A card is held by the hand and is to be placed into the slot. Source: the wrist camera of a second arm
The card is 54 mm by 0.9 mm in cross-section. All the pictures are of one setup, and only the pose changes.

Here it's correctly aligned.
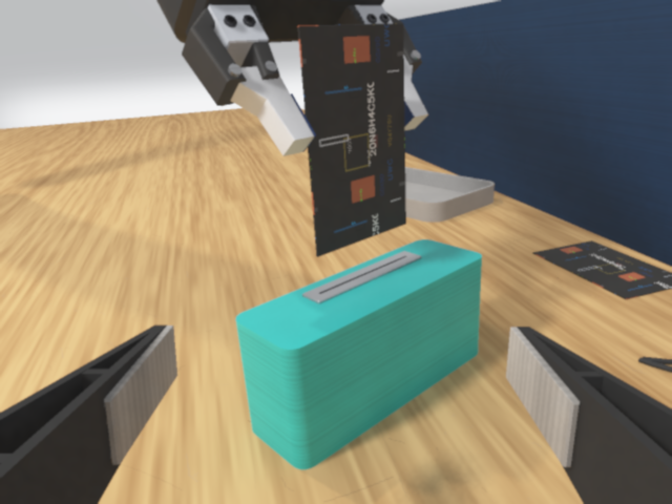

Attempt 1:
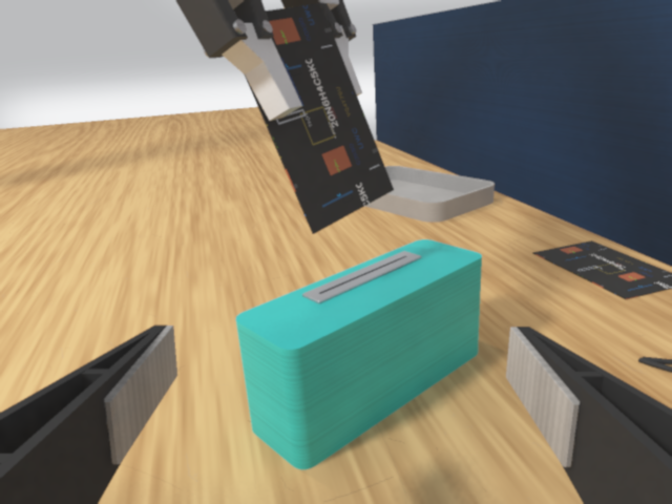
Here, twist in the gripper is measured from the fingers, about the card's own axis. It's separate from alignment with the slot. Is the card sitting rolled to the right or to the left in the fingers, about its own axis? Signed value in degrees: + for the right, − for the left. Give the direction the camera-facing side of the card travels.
-14

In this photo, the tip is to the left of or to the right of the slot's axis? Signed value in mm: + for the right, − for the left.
-2.8

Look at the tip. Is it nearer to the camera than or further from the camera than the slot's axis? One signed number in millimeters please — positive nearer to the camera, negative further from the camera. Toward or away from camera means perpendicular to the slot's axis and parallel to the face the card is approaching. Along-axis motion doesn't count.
1.7
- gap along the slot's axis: 29.9 mm

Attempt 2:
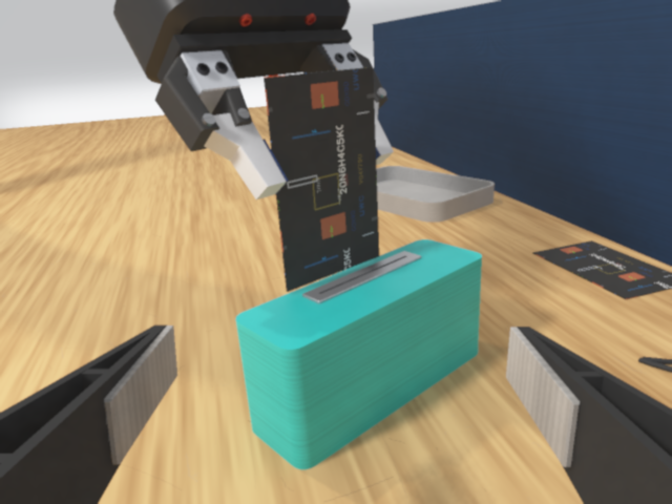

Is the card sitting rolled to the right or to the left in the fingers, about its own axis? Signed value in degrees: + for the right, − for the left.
-6

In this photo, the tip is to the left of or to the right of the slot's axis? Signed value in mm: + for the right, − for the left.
-13.5

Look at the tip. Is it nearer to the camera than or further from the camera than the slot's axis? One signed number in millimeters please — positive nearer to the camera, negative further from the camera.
-2.0
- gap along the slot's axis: 0.2 mm

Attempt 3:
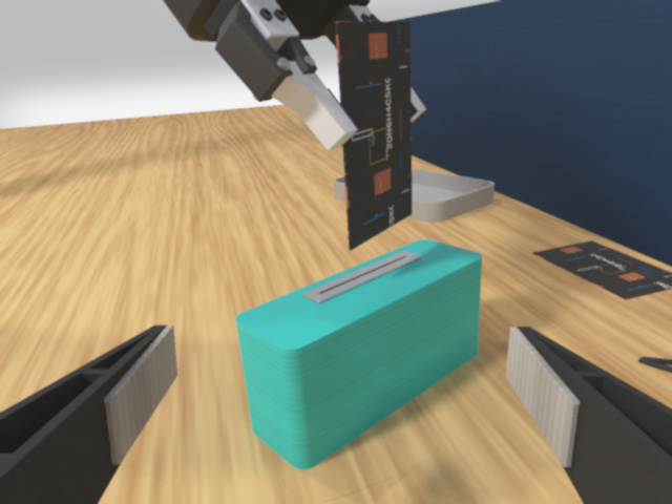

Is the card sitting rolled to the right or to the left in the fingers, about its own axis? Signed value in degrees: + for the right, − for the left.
-4

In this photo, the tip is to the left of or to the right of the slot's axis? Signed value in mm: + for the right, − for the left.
8.5

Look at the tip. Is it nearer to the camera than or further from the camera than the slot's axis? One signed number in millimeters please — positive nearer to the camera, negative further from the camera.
-7.9
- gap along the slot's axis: 17.0 mm

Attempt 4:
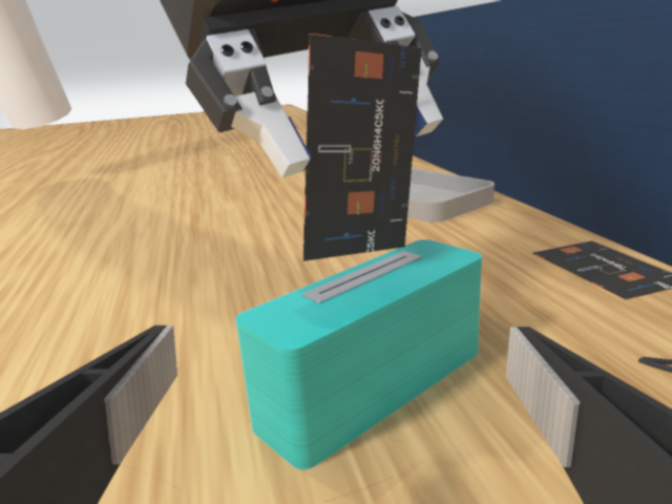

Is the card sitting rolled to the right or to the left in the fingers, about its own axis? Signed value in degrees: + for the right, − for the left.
0

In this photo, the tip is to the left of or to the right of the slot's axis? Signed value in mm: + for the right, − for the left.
-3.5

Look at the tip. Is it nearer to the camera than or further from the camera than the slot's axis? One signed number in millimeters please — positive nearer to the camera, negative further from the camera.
3.3
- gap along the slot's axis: 10.9 mm

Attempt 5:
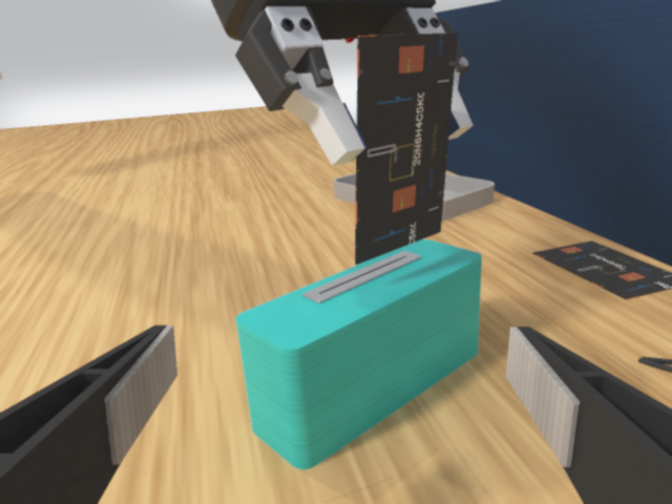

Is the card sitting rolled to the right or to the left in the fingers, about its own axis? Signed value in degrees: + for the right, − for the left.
0

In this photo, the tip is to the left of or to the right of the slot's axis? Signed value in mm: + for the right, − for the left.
15.7
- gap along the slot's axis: 11.8 mm

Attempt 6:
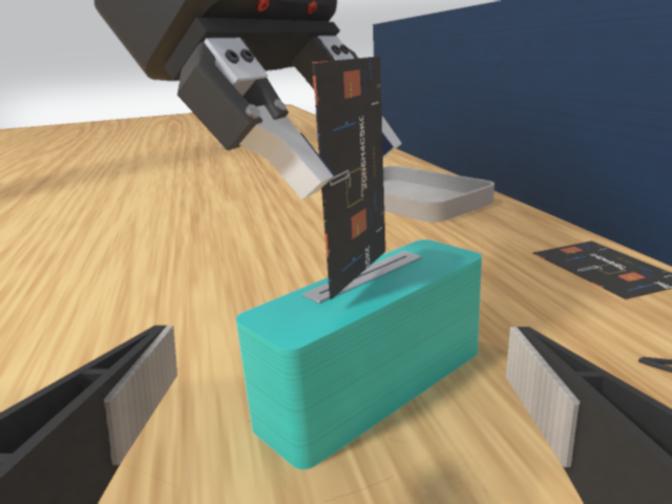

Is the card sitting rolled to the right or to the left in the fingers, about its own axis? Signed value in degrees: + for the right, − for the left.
0

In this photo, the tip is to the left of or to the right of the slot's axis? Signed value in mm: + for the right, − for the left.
-2.4

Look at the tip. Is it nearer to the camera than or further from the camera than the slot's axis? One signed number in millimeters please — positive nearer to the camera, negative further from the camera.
10.2
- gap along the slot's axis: 4.4 mm

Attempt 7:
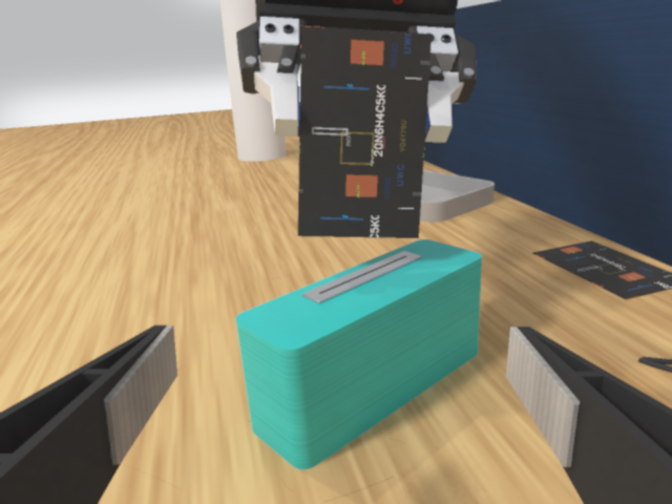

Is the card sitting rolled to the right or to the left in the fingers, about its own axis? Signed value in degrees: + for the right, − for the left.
0

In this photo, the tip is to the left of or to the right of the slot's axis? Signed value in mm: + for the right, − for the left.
-2.4

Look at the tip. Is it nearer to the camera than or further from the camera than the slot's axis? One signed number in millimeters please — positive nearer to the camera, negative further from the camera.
-2.8
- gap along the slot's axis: 16.3 mm
